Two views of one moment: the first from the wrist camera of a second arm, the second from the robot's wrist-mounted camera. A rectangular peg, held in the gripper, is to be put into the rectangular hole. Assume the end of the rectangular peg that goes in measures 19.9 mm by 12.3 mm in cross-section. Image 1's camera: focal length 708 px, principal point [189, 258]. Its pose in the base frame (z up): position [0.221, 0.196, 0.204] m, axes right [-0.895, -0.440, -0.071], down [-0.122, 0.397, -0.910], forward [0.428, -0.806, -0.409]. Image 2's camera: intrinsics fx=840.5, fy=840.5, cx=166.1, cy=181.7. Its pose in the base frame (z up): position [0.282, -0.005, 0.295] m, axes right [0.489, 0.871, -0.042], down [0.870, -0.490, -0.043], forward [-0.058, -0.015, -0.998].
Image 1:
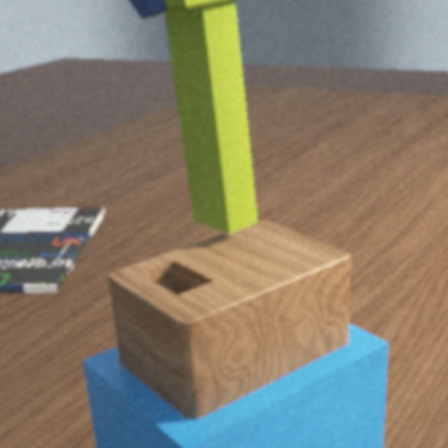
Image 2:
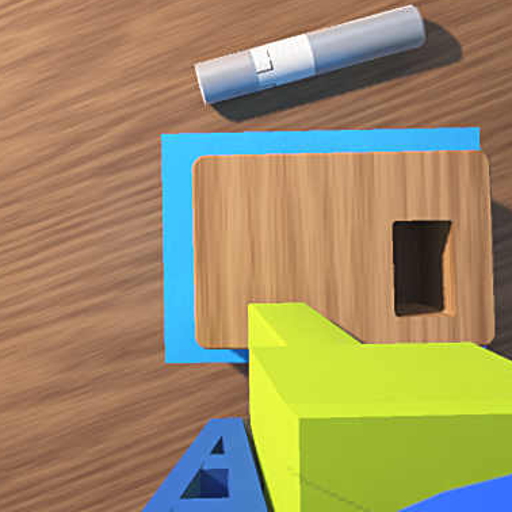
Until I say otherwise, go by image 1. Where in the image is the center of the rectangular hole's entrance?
[175, 276]
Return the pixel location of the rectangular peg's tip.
[224, 220]
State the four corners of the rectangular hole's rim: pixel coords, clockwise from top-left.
[138, 272], [174, 260], [214, 281], [177, 295]
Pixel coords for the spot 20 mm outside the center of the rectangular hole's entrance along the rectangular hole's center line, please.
[170, 213]
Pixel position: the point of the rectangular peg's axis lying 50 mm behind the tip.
[206, 69]
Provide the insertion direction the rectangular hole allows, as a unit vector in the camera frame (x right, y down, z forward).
[0.07, 0.91, 0.41]
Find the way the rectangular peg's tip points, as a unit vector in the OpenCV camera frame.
[0.13, 0.90, 0.41]
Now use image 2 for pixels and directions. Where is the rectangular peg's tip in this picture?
[278, 350]
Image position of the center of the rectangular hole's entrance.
[424, 268]
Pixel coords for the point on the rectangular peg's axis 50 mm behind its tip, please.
[328, 413]
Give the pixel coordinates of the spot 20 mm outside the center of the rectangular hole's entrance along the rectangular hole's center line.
[451, 274]
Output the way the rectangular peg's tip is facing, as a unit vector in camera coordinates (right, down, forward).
[-0.02, 0.01, 1.00]
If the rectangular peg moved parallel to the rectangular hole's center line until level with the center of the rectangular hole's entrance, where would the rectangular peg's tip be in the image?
[276, 347]
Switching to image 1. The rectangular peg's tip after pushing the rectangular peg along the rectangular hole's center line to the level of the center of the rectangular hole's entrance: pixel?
[225, 232]
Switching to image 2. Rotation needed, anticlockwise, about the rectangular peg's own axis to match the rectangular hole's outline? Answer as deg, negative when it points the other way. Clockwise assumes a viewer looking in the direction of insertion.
0
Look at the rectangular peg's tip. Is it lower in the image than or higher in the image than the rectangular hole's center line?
Lower
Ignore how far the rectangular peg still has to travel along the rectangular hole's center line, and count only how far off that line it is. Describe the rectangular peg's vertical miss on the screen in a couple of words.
Too far down
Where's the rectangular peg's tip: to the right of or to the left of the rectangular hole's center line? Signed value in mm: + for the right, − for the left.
-31
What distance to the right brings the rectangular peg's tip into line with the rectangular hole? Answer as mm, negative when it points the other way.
31
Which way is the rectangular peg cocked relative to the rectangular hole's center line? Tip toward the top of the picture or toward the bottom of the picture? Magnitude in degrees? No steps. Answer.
Up, 2 deg
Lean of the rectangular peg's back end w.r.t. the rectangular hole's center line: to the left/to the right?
Right
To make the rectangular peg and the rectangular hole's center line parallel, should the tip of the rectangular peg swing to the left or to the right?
Right
